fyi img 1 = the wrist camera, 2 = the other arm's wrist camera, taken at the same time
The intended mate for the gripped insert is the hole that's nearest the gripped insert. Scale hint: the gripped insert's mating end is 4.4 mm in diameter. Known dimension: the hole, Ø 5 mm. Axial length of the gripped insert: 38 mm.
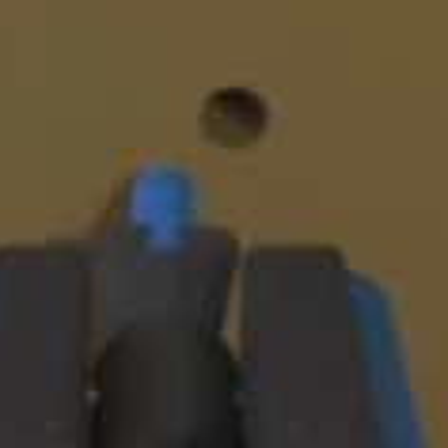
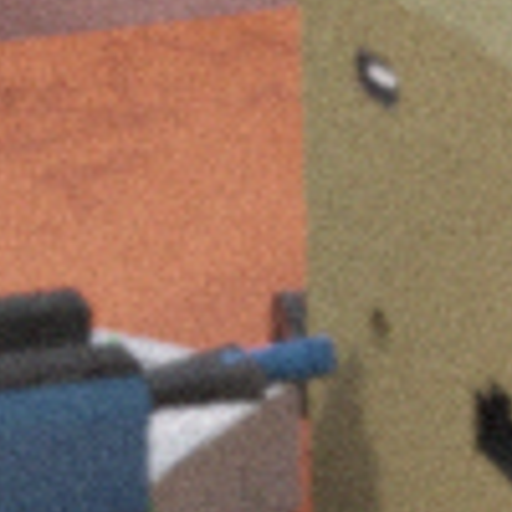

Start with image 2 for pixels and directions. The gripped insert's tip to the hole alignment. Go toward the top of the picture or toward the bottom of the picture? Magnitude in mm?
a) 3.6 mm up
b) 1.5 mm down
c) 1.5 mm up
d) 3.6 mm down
c
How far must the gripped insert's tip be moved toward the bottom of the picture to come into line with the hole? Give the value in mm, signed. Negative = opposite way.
-1.5
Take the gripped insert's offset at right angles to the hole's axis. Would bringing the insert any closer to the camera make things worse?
No
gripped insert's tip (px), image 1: (164, 193)
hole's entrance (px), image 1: (233, 118)
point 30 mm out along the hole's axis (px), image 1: (252, 327)
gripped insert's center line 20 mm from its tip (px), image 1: (166, 334)
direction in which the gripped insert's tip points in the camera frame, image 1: [0.01, -0.50, 0.86]
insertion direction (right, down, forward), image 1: [0.00, -0.50, 0.86]
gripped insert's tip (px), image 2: (329, 355)
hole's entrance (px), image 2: (380, 331)
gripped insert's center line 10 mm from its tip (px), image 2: (241, 372)
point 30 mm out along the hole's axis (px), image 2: (106, 385)
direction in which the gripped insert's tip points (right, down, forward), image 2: [0.90, -0.15, 0.41]
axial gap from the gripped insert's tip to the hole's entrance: 3.8 mm
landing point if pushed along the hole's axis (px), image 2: (361, 348)
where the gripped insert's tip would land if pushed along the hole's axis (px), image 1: (164, 169)
